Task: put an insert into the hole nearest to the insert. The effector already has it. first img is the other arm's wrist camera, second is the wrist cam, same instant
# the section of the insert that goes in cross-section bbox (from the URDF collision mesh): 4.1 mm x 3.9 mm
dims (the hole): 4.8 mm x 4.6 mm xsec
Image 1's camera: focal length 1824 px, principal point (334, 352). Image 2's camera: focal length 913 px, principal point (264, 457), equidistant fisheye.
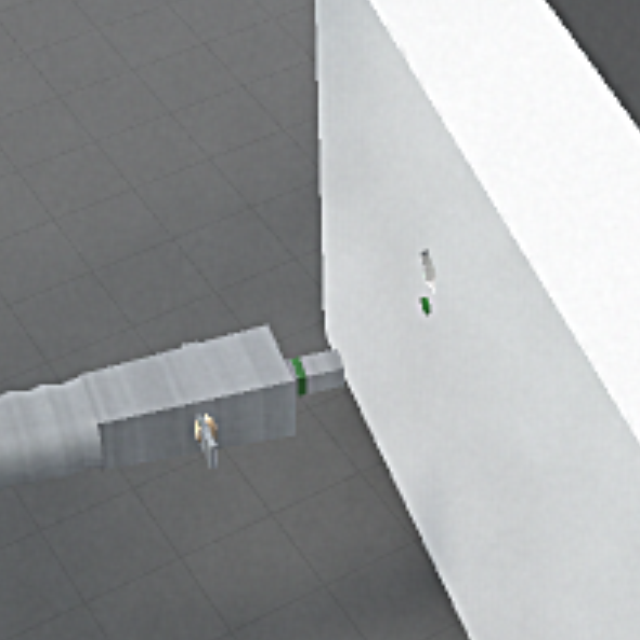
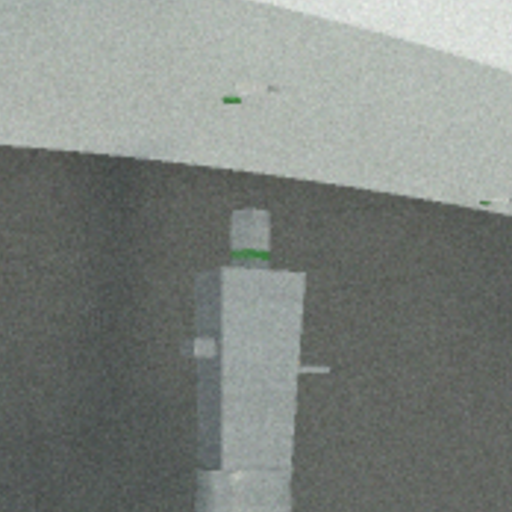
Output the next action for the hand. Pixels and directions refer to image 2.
Tilt the insert's tail end 3° to the far side, pivoting on its tip. Twist it 5° clockwise, as seen from its tail end. Move the insert 8.1 mm to the near side. Then guide it straight in.
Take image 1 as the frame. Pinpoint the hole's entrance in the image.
(428, 270)
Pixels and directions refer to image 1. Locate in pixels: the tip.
(339, 366)
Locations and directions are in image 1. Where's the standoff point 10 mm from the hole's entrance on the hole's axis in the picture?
(341, 292)
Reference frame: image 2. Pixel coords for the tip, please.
(250, 211)
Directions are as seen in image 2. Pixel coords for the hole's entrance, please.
(256, 88)
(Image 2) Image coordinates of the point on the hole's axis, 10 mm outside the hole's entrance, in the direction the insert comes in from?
(251, 185)
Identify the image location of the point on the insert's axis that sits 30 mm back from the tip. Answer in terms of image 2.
(244, 489)
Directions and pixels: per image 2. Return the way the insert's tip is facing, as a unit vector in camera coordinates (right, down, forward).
[0.02, -0.99, -0.10]
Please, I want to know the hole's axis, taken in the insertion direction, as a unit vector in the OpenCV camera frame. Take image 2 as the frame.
[0.05, -0.99, -0.15]
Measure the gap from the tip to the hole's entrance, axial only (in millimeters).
11.7 mm
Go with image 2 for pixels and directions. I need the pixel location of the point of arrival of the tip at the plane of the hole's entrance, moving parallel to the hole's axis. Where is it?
(255, 106)
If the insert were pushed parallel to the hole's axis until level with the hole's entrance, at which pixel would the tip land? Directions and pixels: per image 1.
(440, 340)
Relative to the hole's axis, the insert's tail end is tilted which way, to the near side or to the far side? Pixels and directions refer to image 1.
Near side
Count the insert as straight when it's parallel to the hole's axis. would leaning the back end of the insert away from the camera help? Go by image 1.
yes
